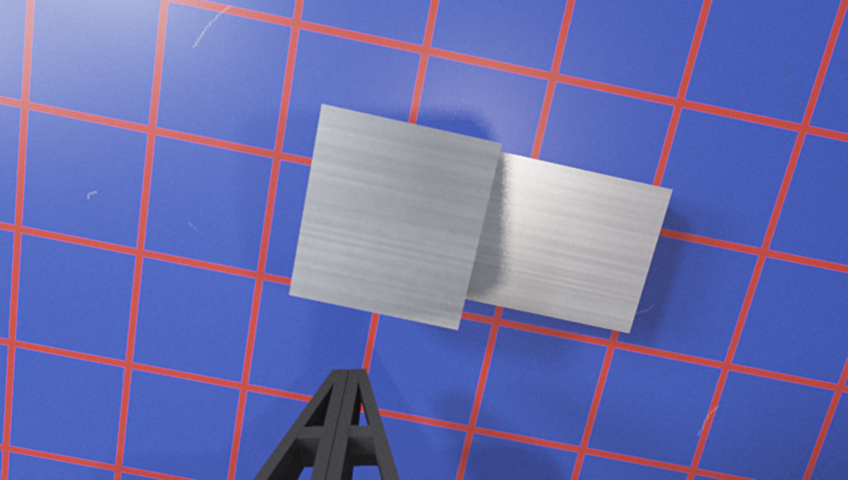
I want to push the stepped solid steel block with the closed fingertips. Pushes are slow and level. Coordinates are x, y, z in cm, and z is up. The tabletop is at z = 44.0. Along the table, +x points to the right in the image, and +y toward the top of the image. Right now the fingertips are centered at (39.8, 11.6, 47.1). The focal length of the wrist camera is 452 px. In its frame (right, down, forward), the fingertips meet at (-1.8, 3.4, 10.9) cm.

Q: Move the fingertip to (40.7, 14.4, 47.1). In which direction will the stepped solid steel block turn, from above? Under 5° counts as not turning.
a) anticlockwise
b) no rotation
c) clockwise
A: c

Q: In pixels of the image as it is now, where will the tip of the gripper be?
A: (386, 268)

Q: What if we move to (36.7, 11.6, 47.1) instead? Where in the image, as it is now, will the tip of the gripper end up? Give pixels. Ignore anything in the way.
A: (223, 378)

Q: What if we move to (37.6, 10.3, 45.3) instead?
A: (286, 395)

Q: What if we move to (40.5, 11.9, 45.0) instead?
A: (387, 335)

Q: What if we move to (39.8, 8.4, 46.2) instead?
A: (359, 477)

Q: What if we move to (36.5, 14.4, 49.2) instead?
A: (153, 290)
